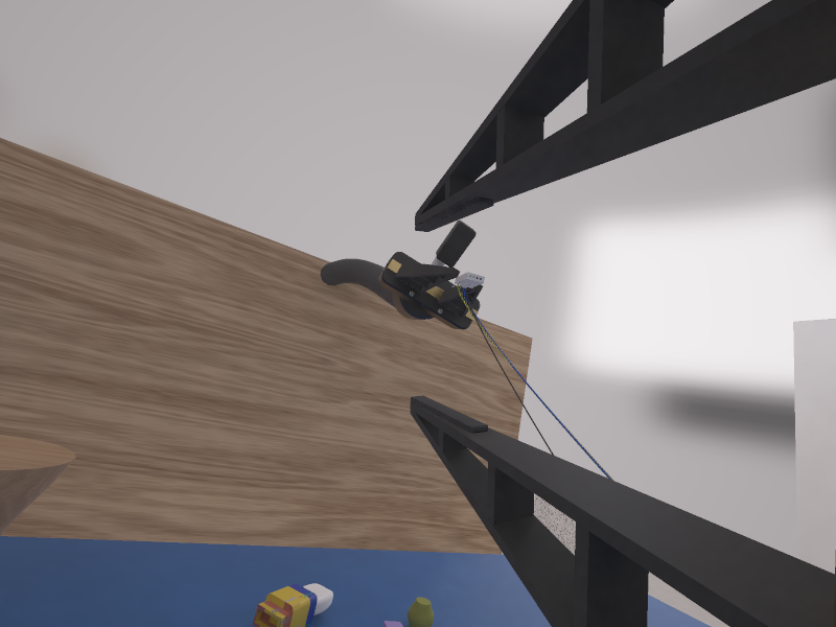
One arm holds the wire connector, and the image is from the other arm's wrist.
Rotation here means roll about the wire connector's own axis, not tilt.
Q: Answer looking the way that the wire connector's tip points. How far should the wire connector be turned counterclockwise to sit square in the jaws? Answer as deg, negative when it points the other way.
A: 16

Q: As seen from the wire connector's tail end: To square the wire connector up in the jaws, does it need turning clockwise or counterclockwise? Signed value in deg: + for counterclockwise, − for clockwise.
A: 16

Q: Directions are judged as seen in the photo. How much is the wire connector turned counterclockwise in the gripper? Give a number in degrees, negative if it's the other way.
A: 16

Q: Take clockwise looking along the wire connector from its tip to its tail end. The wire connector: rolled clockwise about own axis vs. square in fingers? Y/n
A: no

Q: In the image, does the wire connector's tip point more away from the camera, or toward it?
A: toward
